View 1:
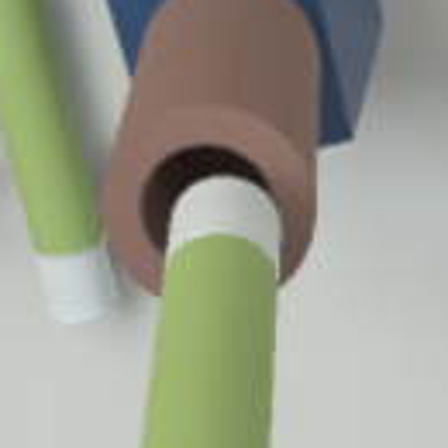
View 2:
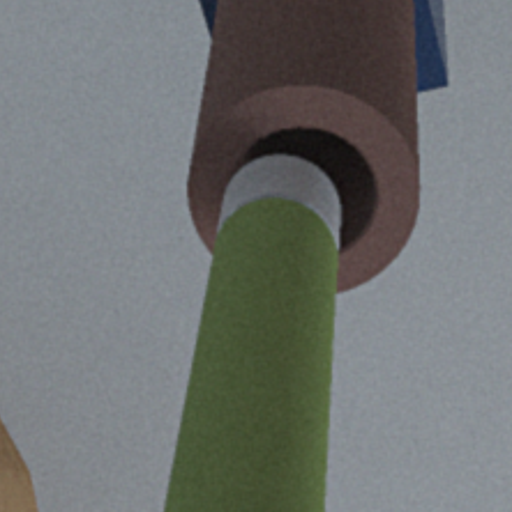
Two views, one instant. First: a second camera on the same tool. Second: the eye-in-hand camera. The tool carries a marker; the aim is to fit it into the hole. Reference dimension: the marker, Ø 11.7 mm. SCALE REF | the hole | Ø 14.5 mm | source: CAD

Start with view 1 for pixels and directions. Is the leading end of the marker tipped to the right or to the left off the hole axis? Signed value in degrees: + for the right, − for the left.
-1
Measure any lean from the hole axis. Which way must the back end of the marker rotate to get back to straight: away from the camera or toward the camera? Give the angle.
Toward the camera, 6°
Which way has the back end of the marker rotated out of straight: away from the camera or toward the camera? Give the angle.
Away from the camera, 6°
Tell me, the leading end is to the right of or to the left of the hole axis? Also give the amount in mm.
right, 2 mm
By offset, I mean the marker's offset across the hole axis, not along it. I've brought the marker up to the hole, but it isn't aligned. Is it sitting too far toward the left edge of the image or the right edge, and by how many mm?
The right edge, 2 mm
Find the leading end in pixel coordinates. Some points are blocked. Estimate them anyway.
(226, 223)
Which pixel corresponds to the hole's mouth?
(208, 211)
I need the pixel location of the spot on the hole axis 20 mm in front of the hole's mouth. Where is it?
(197, 286)
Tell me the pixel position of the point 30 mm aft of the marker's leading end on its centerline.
(212, 372)
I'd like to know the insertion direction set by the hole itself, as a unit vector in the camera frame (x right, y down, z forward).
[0.00, -0.58, 0.82]
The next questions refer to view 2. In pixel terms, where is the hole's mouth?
(303, 195)
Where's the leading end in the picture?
(281, 208)
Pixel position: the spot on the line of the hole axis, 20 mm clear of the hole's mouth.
(297, 289)
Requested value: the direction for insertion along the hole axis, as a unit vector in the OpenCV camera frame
[-0.01, -0.58, 0.82]
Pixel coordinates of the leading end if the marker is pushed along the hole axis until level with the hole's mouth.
(282, 194)
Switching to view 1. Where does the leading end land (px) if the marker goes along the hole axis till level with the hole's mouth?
(227, 212)
